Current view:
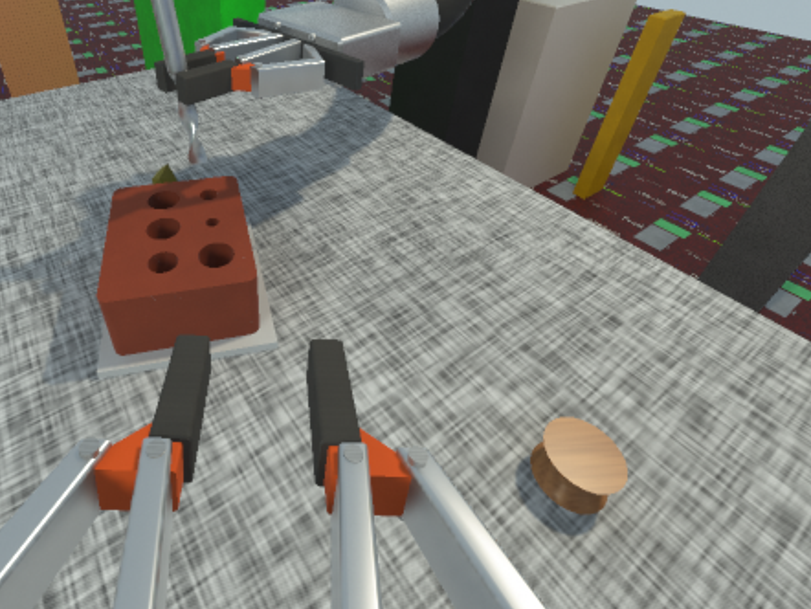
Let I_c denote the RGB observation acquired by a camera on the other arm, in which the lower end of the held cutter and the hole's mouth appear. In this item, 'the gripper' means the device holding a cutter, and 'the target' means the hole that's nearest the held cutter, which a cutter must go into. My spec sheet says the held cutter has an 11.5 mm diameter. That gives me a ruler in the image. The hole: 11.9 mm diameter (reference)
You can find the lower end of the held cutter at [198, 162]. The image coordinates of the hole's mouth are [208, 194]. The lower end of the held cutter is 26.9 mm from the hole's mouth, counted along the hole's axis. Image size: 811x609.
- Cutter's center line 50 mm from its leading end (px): [180, 83]
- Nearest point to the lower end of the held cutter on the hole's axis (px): [204, 159]
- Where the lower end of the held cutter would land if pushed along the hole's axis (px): [203, 197]

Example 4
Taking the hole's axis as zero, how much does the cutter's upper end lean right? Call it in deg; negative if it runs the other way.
-5

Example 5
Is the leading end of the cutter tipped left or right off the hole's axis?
Right

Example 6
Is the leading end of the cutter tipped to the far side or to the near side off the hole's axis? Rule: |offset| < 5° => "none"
Near side
